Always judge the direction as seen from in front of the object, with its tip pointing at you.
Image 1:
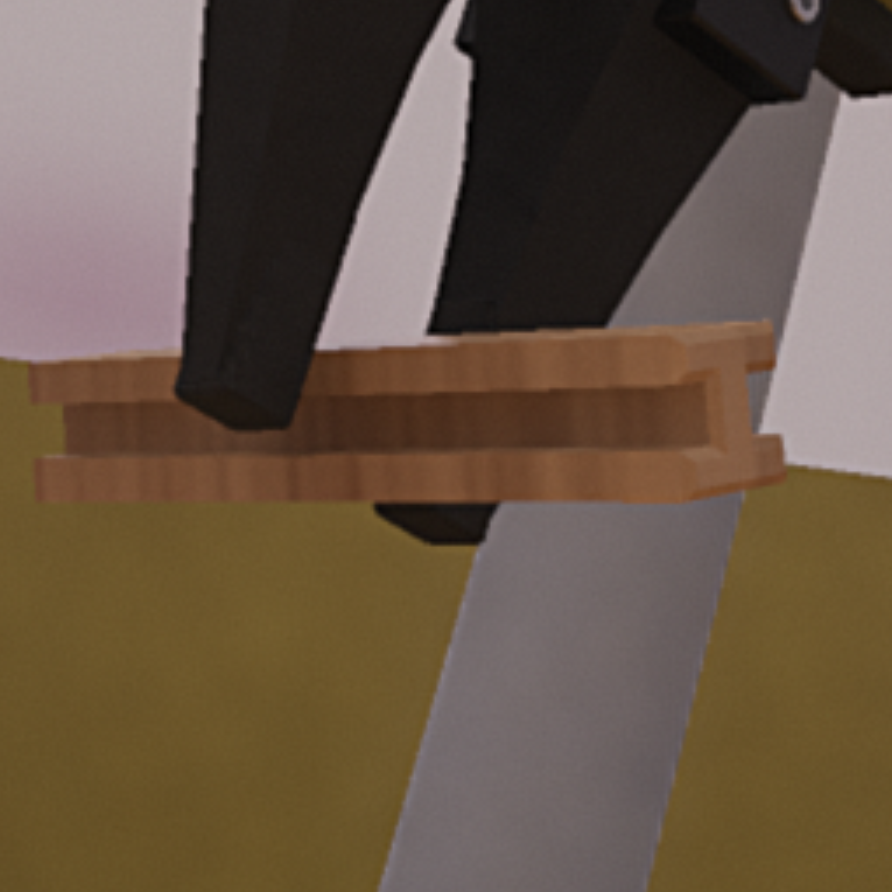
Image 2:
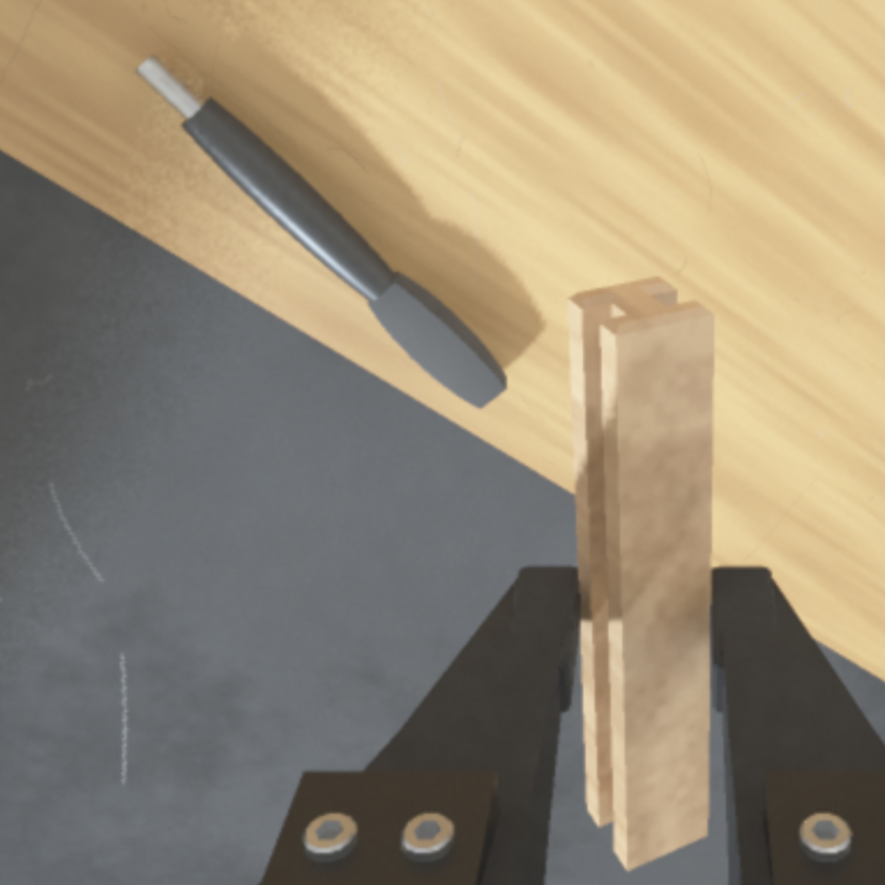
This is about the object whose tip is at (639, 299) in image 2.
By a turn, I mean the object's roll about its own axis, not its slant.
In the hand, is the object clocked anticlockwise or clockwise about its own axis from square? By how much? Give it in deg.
29 deg anticlockwise

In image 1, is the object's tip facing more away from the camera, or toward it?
Toward
